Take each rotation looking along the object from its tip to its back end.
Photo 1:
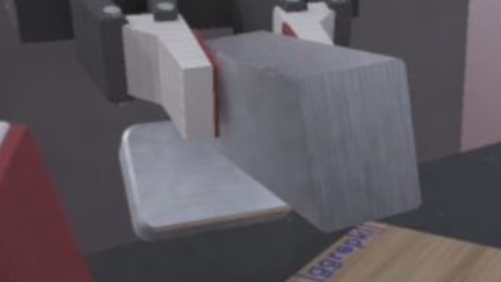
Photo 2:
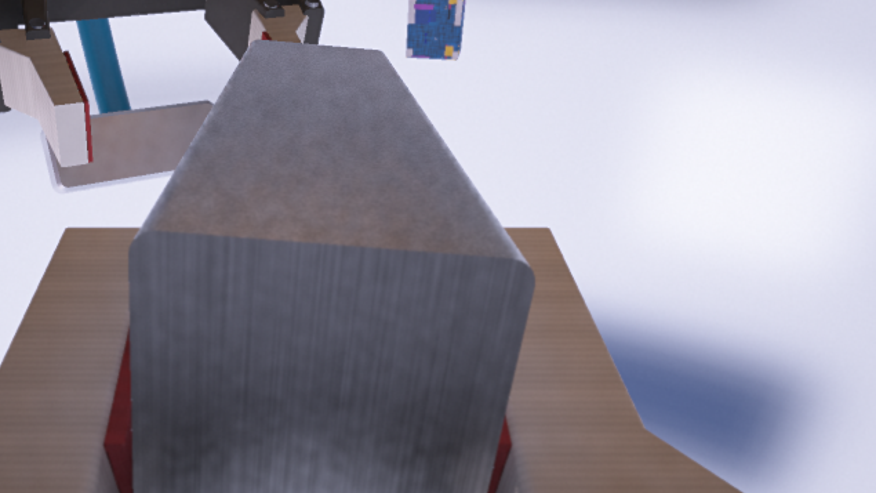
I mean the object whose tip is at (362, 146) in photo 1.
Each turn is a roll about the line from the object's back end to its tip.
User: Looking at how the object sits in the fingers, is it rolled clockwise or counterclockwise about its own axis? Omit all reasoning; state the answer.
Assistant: Counterclockwise
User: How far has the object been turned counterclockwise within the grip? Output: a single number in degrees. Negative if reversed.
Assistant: 4.7
